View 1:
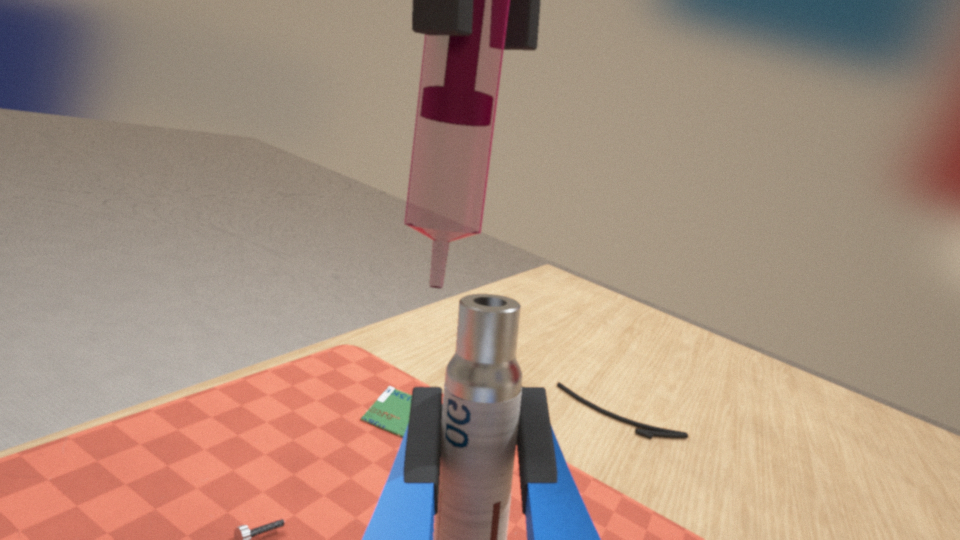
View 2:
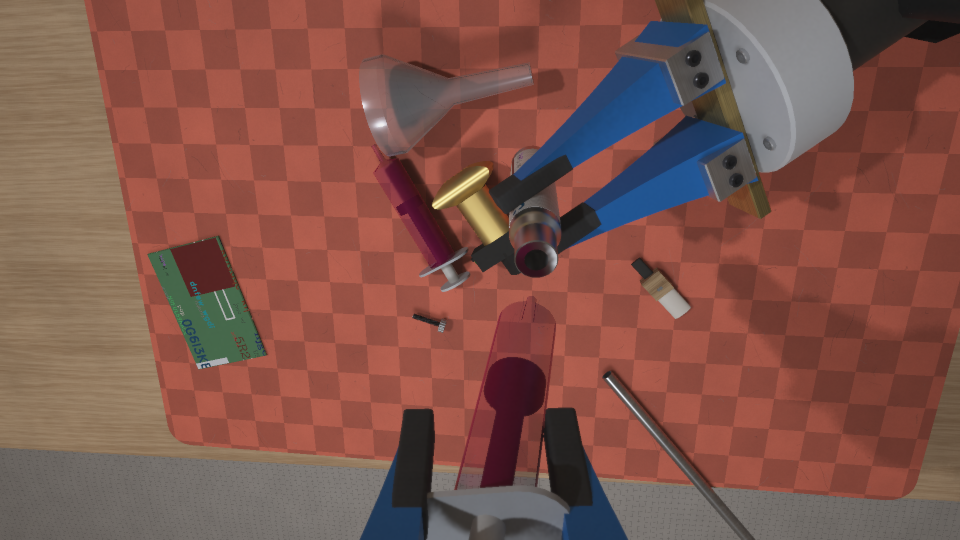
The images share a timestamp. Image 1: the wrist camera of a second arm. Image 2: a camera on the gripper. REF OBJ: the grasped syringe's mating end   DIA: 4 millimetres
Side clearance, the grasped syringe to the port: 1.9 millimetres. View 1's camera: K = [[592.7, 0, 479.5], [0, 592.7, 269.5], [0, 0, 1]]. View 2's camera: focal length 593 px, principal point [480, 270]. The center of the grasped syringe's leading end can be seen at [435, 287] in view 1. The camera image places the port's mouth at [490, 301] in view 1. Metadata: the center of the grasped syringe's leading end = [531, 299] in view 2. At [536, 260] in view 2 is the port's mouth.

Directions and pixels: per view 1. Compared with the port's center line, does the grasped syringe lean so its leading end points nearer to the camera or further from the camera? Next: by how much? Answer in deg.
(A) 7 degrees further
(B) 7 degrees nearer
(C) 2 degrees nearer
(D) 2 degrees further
B
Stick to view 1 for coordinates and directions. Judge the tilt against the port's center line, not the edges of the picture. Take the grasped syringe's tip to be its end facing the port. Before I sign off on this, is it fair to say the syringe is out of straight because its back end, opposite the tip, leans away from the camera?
Yes
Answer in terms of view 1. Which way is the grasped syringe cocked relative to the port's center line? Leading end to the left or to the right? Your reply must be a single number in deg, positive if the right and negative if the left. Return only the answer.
-3
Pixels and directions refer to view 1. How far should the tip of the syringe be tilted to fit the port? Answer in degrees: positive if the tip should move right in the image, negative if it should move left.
+3°
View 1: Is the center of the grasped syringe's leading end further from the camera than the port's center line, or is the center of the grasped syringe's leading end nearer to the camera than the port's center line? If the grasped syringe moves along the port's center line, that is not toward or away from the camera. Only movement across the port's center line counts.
further
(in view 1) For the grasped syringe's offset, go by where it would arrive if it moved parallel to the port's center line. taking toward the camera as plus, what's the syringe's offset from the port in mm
-8.0 mm
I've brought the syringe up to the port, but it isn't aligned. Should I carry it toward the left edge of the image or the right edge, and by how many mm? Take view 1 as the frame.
The right edge, 12.9 mm
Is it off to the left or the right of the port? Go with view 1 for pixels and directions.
left
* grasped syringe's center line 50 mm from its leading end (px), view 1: [460, 74]
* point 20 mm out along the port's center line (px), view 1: [497, 214]
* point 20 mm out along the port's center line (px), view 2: [537, 294]
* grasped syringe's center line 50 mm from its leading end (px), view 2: [511, 406]
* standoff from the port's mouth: 0.3 mm
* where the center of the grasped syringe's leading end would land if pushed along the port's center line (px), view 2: [531, 299]
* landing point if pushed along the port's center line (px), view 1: [435, 288]
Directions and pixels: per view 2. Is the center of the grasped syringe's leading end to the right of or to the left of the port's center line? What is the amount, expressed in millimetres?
left, 2.0 mm
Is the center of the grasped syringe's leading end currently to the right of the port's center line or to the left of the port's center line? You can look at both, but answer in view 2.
left
